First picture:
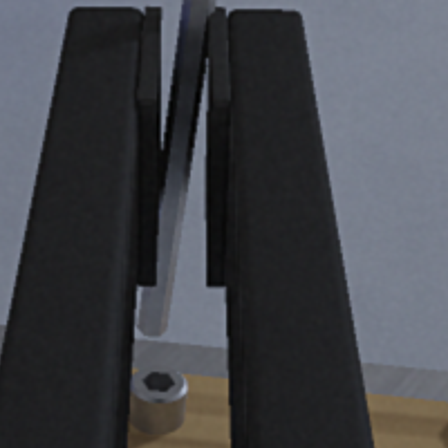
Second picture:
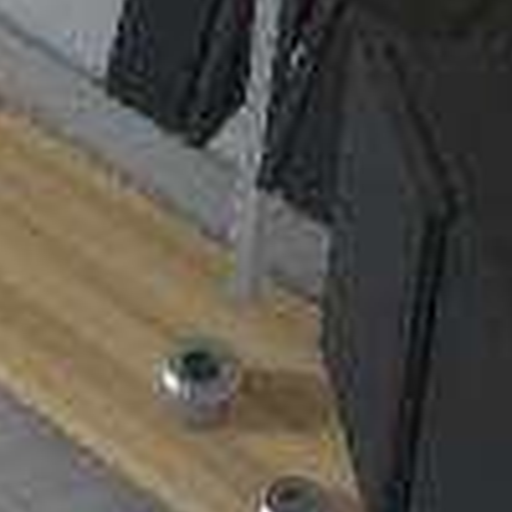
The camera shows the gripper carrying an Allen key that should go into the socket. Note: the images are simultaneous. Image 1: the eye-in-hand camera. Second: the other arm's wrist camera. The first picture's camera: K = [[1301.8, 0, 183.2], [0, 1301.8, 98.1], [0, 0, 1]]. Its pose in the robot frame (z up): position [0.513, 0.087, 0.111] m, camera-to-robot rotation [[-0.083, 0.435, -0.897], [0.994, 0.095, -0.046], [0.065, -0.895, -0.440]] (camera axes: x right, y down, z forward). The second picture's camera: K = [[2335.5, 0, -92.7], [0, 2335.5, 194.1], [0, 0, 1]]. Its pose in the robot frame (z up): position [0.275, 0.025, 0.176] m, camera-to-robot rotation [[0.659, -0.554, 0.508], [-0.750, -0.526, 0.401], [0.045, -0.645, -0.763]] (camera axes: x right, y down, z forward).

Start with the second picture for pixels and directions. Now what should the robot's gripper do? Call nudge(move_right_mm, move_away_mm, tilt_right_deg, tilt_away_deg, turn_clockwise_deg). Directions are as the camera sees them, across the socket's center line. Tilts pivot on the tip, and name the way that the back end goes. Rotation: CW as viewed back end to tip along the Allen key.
nudge(-2.1, -2.0, 5, 2, 4)
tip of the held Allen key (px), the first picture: (151, 330)
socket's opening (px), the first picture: (158, 381)
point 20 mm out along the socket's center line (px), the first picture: (168, 241)
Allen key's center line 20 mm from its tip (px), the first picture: (174, 176)
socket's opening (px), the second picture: (201, 365)
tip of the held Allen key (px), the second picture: (246, 289)
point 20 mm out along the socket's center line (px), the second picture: (236, 220)
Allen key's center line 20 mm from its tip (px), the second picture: (263, 134)
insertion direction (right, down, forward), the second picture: [-0.04, 0.65, 0.76]
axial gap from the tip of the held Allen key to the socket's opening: 9.4 mm
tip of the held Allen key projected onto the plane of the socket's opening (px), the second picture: (229, 354)
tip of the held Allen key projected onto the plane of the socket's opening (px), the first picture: (147, 395)

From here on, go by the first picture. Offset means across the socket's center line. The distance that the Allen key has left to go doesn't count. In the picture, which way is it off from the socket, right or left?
left

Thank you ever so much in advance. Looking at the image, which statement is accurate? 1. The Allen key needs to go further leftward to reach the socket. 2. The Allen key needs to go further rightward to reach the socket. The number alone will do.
2
